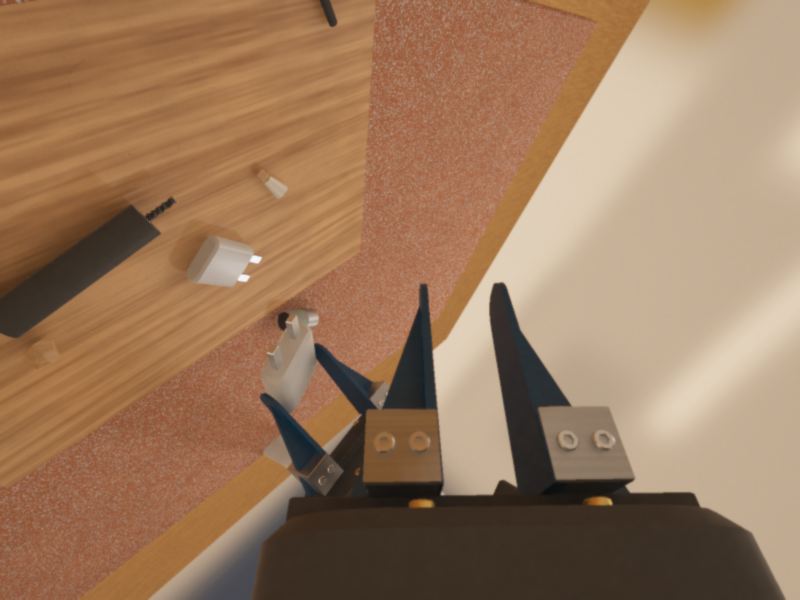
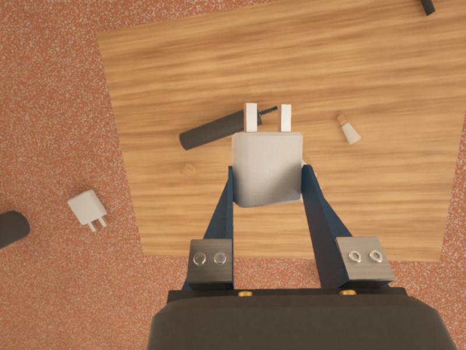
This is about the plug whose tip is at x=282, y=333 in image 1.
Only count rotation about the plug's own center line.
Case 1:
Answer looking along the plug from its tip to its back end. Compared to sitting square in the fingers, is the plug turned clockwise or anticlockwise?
anticlockwise
